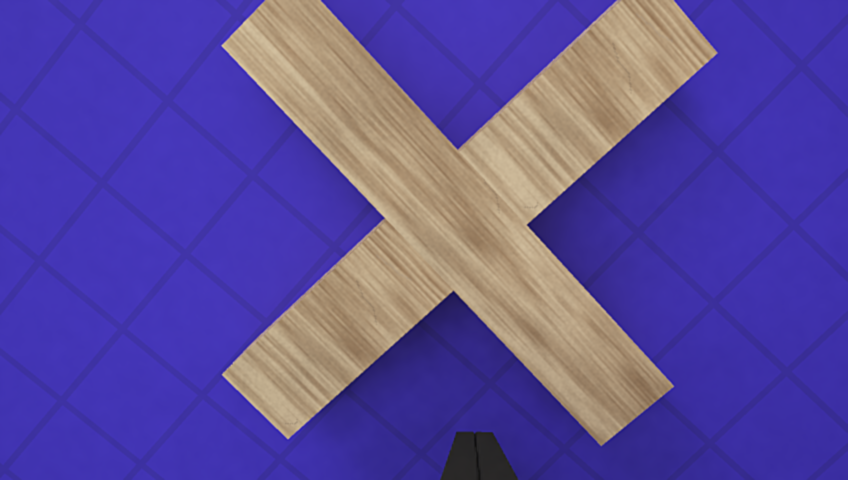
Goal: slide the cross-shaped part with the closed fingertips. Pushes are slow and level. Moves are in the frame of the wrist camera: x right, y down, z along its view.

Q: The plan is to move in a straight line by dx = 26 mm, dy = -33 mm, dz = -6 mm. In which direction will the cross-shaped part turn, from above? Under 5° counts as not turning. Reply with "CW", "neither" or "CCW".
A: CCW

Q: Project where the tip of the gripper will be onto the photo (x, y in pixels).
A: (587, 307)

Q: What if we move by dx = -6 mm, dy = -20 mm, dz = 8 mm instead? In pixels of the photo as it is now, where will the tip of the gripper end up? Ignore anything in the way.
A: (448, 354)

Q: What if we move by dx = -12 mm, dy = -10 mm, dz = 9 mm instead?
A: (426, 393)
